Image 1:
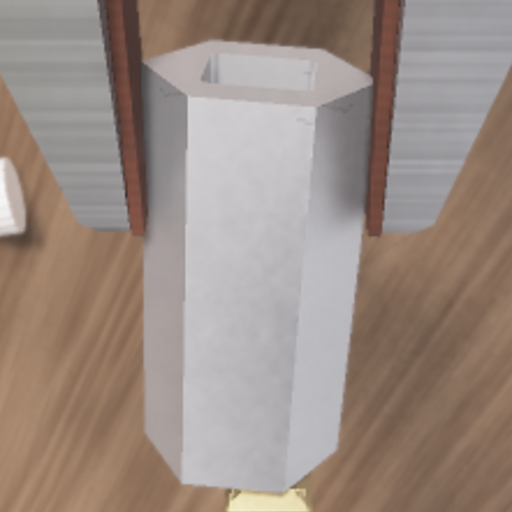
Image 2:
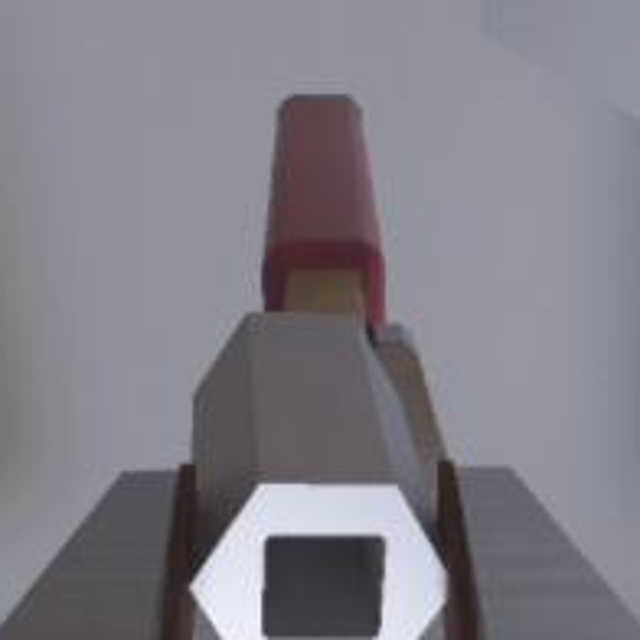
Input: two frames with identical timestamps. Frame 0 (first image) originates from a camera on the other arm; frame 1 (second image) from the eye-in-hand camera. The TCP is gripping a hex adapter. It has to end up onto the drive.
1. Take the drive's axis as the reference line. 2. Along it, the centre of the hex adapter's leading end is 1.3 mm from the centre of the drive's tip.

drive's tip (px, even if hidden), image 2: (327, 429)

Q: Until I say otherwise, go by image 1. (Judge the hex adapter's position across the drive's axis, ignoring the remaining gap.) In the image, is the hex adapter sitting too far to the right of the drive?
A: No
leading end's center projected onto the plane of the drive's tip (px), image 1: (240, 453)

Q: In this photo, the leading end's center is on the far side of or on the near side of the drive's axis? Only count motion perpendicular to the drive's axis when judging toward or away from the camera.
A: far side

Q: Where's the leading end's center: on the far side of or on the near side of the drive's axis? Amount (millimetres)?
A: 4.5 mm to the far side
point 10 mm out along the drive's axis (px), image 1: (268, 391)

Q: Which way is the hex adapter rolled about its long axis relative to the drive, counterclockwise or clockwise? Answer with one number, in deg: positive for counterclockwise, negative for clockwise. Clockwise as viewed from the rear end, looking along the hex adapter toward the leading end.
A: -3

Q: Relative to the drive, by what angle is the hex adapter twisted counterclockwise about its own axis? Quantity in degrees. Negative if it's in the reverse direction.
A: -3
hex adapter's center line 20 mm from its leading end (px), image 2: (308, 480)
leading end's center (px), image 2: (296, 395)

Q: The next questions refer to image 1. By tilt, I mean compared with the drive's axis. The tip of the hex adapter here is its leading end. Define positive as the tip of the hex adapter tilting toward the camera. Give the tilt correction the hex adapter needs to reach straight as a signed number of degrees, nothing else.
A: 2

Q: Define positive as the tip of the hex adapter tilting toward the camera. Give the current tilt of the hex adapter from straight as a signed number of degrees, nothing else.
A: -2
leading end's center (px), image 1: (240, 443)
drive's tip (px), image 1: (268, 474)
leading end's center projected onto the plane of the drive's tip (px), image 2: (296, 390)
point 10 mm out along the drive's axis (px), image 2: (328, 467)

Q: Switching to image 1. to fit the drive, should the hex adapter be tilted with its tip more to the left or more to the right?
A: right

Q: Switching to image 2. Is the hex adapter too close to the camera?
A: Yes.

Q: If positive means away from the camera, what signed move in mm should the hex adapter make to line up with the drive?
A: +4.4 mm

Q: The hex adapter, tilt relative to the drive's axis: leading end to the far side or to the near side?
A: near side

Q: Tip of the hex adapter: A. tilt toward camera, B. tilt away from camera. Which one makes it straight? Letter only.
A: B
